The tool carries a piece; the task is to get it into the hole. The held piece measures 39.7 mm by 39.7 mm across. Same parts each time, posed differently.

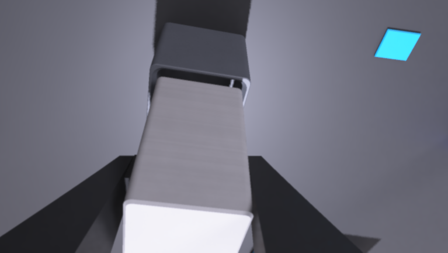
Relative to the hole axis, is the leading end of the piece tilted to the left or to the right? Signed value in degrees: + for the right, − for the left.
0
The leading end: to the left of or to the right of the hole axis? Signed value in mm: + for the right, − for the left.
0
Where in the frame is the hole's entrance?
(195,110)
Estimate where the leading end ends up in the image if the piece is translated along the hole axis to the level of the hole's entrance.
(195,110)

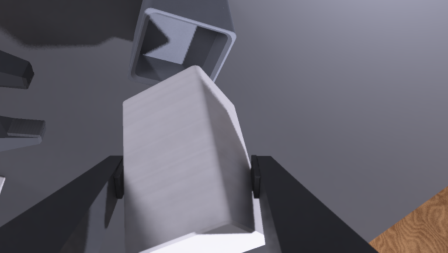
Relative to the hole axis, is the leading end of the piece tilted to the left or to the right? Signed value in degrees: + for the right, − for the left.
-6
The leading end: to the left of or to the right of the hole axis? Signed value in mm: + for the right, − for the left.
1
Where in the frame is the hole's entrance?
(180,58)
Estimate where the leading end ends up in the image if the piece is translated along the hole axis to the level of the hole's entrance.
(181,64)

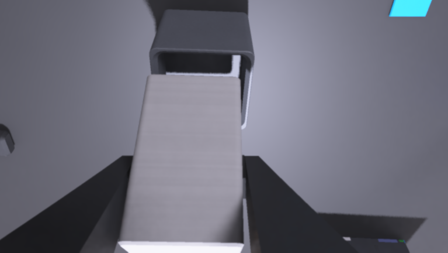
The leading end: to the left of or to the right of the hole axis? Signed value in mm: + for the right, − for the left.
-3
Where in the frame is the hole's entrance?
(201,93)
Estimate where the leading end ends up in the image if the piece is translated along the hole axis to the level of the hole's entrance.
(196,91)

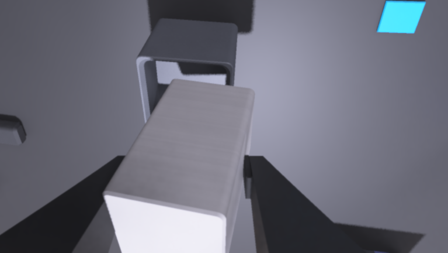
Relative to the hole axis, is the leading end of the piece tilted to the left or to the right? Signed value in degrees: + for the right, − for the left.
7
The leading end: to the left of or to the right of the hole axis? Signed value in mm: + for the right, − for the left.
15
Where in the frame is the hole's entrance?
(185,99)
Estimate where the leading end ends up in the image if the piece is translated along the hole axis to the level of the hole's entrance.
(215,102)

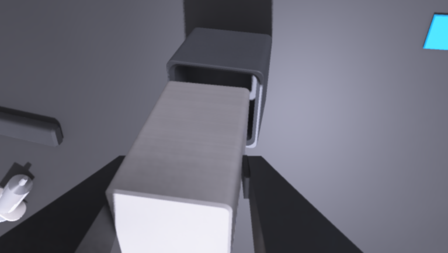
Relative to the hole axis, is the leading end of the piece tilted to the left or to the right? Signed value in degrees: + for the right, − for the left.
-4
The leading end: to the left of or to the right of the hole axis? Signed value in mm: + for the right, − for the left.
-1
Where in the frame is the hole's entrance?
(213,107)
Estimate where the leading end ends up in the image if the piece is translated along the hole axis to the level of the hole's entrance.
(211,110)
